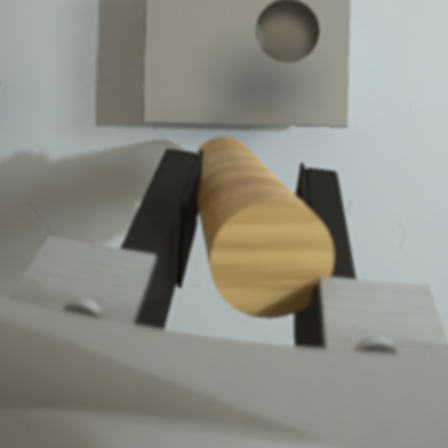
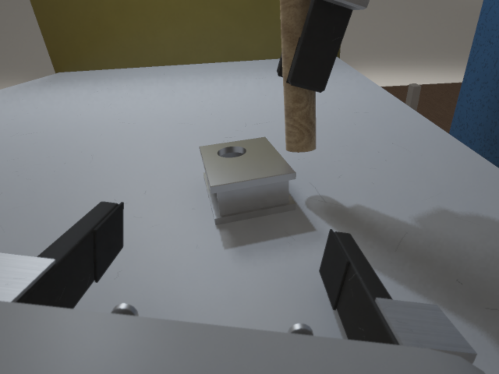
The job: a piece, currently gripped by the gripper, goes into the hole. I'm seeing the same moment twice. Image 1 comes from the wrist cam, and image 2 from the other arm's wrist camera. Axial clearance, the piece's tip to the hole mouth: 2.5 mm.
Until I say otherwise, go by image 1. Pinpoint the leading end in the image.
(223, 168)

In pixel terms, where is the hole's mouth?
(287, 30)

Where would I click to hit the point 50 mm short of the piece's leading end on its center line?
(244, 208)

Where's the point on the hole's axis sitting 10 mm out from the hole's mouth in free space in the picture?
(289, 26)

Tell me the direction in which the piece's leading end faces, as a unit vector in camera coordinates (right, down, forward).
[-0.20, -0.05, 0.98]

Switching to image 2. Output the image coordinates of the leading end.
(300, 148)

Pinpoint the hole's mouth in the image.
(231, 151)

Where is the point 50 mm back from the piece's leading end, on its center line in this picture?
(298, 63)

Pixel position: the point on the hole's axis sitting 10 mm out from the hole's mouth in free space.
(230, 137)

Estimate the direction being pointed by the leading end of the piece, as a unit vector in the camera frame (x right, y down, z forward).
[0.08, 0.93, 0.35]

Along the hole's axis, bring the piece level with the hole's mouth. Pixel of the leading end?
(300, 152)

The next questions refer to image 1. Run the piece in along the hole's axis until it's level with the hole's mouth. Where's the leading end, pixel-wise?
(224, 167)

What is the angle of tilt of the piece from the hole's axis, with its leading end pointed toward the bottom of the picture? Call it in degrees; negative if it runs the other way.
-1

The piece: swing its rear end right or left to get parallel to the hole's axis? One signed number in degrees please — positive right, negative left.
-9

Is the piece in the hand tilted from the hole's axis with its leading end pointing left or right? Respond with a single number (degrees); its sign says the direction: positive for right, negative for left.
-9

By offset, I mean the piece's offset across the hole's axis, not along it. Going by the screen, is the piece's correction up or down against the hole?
The correction is up on the screen.

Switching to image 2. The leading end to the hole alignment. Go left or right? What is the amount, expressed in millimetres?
Left, 44.4 mm
